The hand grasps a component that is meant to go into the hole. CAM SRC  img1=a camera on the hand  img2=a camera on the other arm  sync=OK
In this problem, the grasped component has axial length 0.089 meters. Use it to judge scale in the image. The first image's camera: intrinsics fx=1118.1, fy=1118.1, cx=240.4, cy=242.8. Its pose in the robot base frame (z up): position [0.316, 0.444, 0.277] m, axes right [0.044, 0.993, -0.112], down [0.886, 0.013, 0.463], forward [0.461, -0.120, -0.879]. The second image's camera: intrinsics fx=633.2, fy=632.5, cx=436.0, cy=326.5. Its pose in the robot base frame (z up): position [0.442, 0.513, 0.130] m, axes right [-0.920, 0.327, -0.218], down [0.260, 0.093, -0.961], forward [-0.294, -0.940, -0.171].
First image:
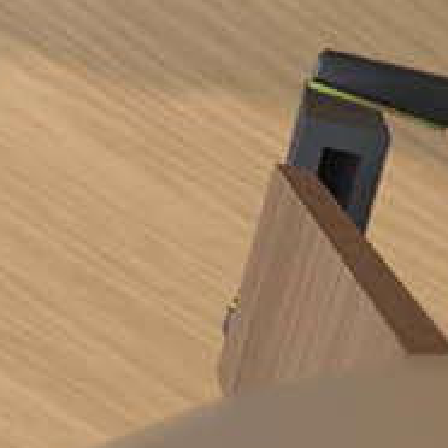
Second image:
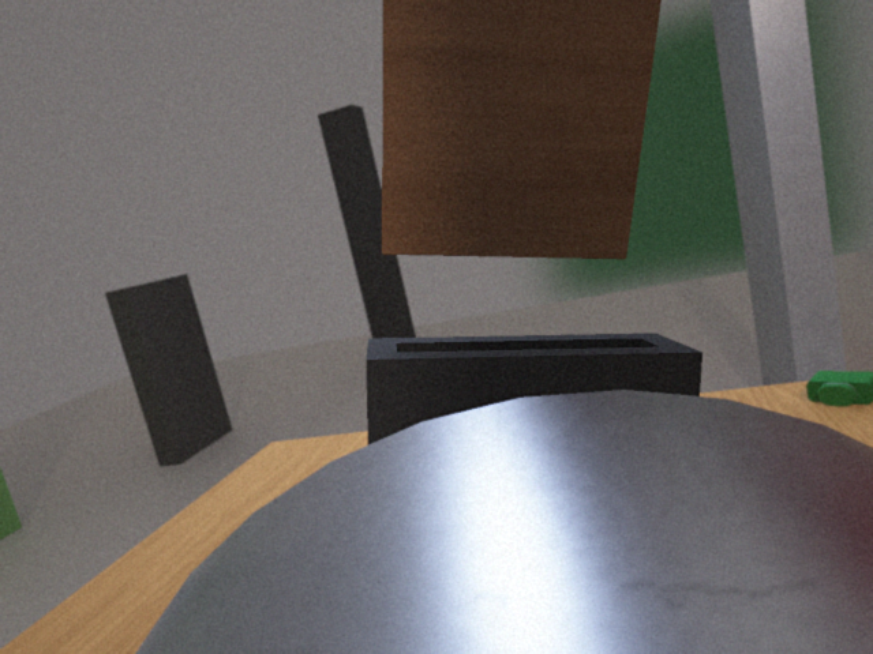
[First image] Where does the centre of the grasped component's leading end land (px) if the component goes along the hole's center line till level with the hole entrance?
(265, 250)
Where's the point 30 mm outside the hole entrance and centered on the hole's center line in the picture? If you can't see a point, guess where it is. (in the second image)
(529, 121)
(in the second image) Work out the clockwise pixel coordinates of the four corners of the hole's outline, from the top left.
(396, 343), (640, 338), (660, 346), (397, 352)
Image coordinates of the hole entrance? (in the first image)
(315, 251)
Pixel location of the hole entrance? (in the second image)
(525, 344)
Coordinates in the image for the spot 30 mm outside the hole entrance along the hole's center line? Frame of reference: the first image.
(317, 310)
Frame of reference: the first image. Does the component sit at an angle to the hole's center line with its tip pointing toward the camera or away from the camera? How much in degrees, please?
toward, 1 degree
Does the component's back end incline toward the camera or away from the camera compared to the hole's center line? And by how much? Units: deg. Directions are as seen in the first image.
away, 1 degree
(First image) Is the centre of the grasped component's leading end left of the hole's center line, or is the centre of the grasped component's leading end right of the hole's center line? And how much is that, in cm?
left, 0.85 cm
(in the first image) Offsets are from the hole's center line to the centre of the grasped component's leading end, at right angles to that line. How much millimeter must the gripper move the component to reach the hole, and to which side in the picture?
8.5 mm to the right
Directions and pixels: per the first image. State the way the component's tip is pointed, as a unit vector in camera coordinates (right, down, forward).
[-0.13, -0.29, 0.95]
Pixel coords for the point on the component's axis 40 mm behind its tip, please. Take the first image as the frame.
(309, 374)
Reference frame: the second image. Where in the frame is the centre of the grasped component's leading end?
(502, 252)
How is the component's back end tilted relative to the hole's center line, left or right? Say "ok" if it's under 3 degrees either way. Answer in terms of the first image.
right
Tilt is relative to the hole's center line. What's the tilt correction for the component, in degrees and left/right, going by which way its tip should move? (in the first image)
11° right
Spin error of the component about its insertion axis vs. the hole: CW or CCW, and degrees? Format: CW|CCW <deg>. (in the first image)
CW 2
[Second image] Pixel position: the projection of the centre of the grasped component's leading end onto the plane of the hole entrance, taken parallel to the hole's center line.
(501, 334)
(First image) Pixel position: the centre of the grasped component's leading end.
(262, 272)
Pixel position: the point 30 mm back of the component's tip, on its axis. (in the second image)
(517, 31)
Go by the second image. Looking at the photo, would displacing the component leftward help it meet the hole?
No
